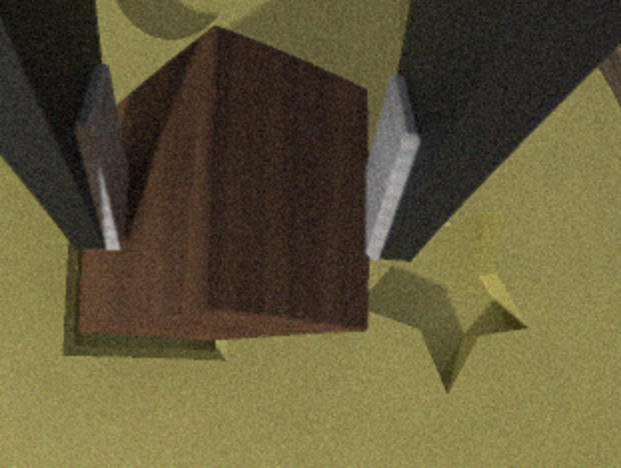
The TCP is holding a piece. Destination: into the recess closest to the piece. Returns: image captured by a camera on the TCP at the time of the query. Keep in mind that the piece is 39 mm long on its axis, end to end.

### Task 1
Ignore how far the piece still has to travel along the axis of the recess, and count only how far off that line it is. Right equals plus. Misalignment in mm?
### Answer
-1 mm
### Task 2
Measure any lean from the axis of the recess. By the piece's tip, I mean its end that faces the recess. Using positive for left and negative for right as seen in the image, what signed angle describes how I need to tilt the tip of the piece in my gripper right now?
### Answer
-20°
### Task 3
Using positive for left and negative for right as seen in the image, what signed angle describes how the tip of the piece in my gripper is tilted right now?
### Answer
20°
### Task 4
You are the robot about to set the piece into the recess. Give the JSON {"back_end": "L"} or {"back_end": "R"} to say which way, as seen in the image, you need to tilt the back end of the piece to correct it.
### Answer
{"back_end": "L"}
